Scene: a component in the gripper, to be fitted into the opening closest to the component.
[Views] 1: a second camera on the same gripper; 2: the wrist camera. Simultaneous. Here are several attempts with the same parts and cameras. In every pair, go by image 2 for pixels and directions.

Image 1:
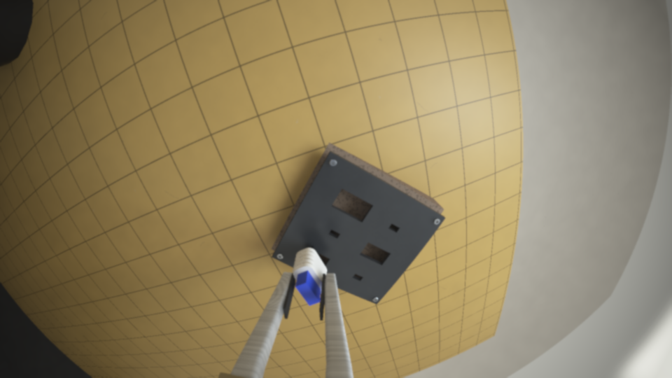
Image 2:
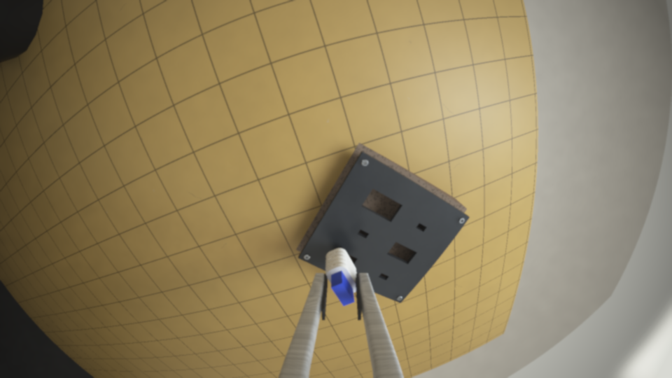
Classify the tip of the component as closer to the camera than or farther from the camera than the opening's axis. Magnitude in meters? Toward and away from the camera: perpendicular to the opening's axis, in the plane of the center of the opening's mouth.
0.0059 m closer
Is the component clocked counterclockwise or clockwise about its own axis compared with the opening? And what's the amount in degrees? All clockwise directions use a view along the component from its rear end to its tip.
34° clockwise
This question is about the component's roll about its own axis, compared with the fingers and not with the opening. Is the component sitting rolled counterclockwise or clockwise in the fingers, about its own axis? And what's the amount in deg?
26° counterclockwise
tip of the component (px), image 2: (340, 253)
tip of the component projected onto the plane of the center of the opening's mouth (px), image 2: (340, 253)

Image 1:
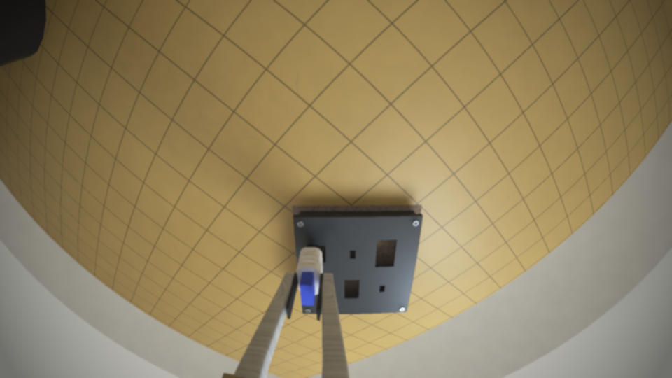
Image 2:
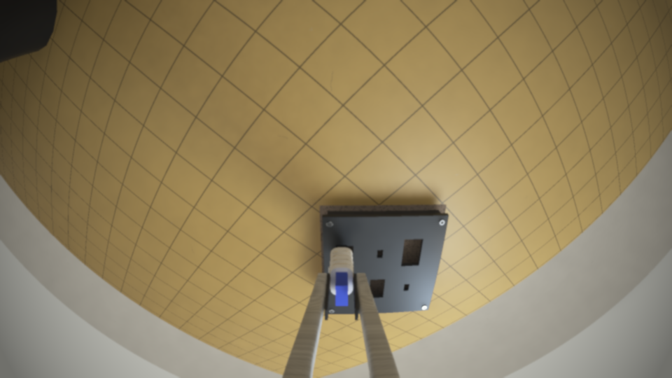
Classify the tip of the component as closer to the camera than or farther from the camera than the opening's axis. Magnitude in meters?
0.0045 m closer
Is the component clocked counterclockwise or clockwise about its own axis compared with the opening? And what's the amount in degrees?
0°
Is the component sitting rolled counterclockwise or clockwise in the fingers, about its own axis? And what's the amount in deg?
0°
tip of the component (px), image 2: (341, 251)
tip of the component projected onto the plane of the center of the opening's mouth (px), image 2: (341, 249)

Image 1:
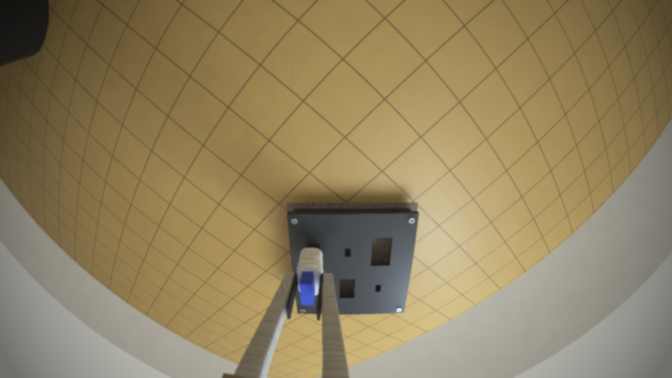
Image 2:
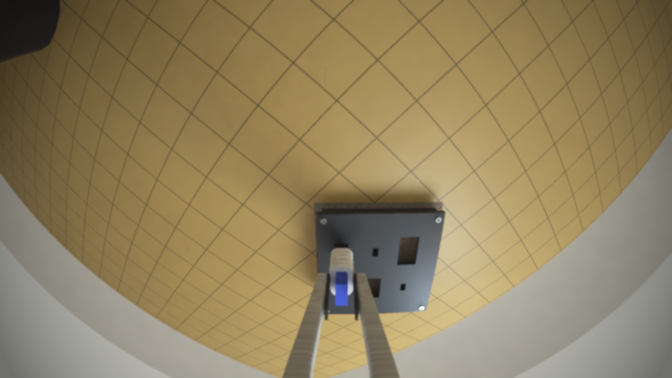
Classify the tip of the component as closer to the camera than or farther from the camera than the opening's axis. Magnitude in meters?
0.0000 m
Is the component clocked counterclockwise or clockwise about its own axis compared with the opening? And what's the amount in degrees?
0°
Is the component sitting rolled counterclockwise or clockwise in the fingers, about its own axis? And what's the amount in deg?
0°
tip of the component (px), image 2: (341, 252)
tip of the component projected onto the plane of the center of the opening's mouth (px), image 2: (341, 252)

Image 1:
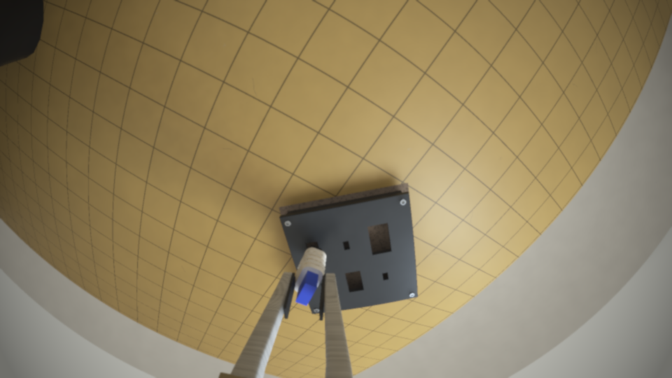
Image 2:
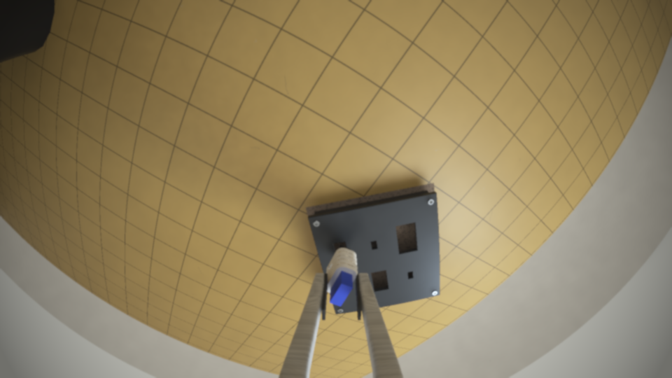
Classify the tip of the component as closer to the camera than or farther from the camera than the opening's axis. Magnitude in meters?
0.0000 m
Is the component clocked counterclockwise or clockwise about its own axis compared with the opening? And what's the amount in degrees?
36° clockwise
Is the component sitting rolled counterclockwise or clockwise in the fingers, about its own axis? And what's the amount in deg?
25° clockwise
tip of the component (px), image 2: (341, 252)
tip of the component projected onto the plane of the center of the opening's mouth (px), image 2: (341, 251)
